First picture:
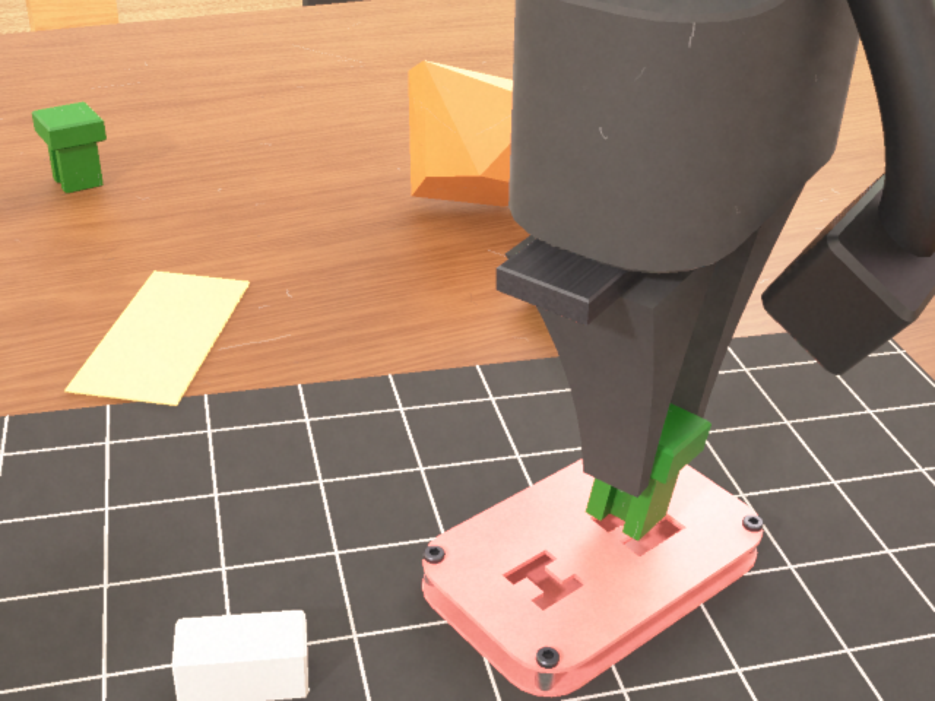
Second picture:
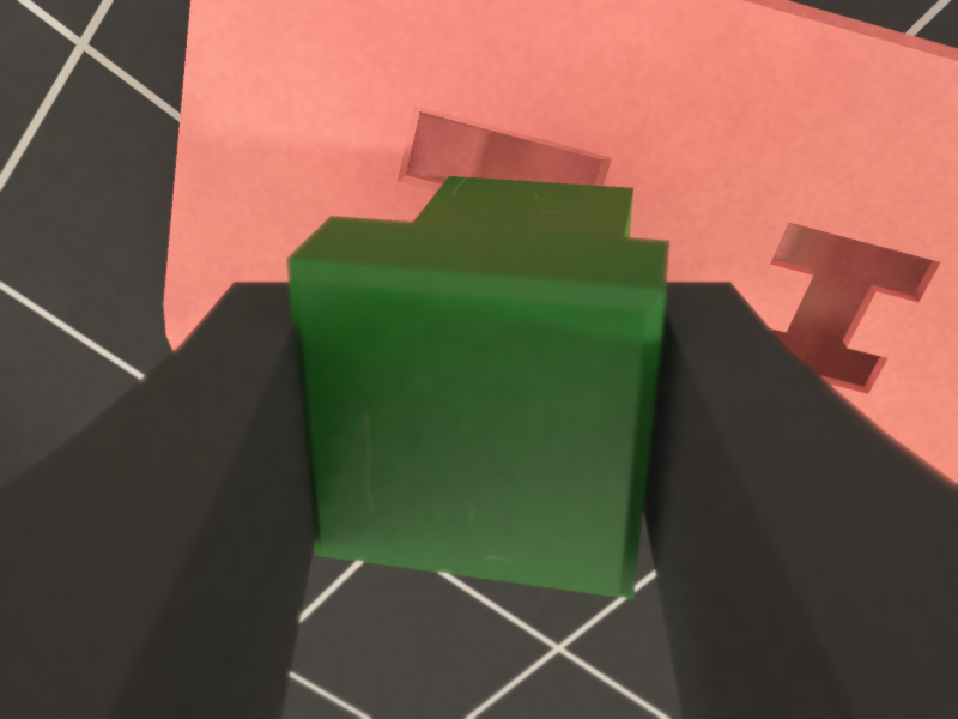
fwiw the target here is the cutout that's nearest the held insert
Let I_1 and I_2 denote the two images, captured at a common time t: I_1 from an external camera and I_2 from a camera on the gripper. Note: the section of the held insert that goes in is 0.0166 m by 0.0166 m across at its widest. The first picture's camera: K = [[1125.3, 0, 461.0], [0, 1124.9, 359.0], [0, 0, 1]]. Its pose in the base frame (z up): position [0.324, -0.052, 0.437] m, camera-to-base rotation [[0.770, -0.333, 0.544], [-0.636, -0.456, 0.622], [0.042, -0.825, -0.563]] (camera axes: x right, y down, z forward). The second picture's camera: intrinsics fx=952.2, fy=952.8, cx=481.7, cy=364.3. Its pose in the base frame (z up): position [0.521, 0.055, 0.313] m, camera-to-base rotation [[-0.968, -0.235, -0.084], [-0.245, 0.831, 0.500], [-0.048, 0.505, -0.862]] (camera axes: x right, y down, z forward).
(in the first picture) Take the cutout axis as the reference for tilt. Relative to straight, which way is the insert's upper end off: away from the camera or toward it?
Its upper end is off away from the camera.
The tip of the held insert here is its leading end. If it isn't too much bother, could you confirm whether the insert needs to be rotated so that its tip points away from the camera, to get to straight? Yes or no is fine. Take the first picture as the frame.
Yes
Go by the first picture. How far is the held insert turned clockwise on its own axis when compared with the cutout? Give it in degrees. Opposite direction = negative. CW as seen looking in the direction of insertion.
-14
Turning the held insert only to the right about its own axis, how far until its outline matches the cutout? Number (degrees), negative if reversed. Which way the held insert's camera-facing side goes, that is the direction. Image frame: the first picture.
-14
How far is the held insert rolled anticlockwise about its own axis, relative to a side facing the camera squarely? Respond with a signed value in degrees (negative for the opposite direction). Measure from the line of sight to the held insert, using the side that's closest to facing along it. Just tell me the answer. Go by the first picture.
-19
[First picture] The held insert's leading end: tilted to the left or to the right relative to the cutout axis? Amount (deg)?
Left, 6°
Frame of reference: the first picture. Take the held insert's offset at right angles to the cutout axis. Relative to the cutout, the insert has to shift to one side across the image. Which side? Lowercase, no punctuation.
right
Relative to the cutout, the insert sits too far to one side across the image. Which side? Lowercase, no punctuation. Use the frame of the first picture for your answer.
left
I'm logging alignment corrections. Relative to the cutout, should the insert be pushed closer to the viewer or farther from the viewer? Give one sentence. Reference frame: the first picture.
It should be pushed farther from the viewer.
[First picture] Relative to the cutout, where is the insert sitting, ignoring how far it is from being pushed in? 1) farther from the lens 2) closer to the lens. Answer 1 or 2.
2
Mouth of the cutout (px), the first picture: [638, 522]
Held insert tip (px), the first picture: [625, 515]
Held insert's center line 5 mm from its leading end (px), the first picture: [629, 501]
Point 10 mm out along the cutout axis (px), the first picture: [642, 495]
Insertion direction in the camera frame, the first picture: [-0.04, 0.83, 0.56]
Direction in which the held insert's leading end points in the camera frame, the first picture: [-0.16, 0.86, 0.48]
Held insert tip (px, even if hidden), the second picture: [538, 265]
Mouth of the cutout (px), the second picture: [488, 224]
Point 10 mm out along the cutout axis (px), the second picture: [483, 267]
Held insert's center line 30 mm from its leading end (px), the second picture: [472, 431]
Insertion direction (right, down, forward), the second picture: [0.05, -0.50, 0.86]
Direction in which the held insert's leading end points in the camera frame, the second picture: [0.20, -0.46, 0.87]
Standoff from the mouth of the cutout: 4.9 mm
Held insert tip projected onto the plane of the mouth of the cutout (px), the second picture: [537, 244]
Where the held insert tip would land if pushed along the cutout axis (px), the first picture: [623, 529]
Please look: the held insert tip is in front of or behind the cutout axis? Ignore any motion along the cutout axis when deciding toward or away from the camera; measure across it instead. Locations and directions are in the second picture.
Behind
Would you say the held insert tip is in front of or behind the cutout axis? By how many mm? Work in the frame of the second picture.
Behind, 1.8 mm
